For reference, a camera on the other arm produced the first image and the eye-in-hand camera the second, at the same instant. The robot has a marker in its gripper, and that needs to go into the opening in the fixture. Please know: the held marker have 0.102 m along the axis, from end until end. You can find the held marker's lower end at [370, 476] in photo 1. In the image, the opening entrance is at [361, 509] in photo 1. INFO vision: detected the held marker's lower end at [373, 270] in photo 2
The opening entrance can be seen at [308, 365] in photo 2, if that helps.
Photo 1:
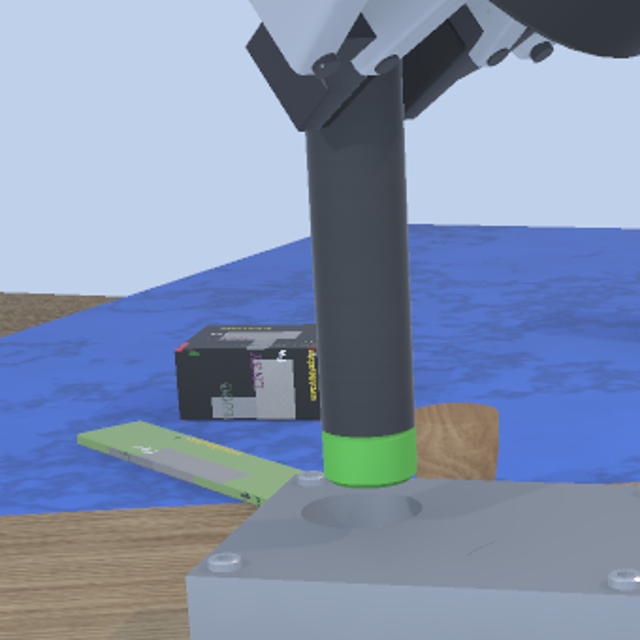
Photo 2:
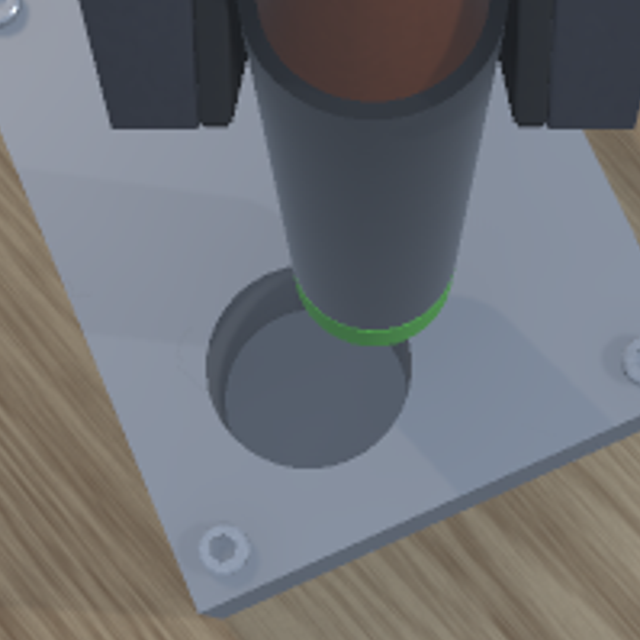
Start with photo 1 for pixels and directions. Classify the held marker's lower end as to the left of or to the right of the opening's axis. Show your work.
Bottom at [370, 476], opening at [361, 509]
Gap along the axis ≈ 10.2 mm
Pushed straight in, it lands at [373, 526]
Its miss has a component of 10.6 px to the right
Scale that way ≈ 5.06 px/mm
Offset = 10.6 / 5.06 = 2.1 mm
Answer: right

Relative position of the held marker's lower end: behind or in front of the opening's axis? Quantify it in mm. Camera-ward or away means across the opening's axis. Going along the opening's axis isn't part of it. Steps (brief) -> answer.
Bottom at [370, 476], opening at [361, 509]
Gap along the axis ≈ 10.2 mm
Pushed straight in, it lands at [373, 526]
Its miss has a component of 17.9 px toward the viewer
Scale that way ≈ 1.53 px/mm
Offset = 17.9 / 1.53 = 11.7 mm
Answer: in front, 11.7 mm

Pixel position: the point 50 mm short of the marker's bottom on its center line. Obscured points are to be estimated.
[358, 216]

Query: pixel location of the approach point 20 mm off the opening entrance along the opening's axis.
[357, 413]

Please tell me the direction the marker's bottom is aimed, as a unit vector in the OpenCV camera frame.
[0.02, 0.96, 0.29]

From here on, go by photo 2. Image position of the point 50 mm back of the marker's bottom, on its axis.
[373, 131]

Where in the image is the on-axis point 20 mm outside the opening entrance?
[301, 332]

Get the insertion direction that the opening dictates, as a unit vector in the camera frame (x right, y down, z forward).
[0.00, 0.21, 0.98]

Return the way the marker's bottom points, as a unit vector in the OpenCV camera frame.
[0.00, 0.21, 0.98]

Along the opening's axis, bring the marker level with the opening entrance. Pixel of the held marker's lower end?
[373, 290]

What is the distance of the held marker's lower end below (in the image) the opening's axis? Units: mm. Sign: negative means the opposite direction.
-9.1
